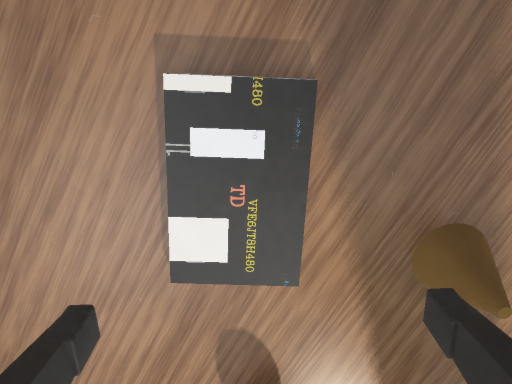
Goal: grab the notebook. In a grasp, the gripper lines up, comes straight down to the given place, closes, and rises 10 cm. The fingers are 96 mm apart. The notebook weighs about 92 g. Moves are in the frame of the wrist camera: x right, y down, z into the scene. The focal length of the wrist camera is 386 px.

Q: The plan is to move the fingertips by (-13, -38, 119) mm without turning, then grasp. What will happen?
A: It's held firmly, and lifts cleanly.
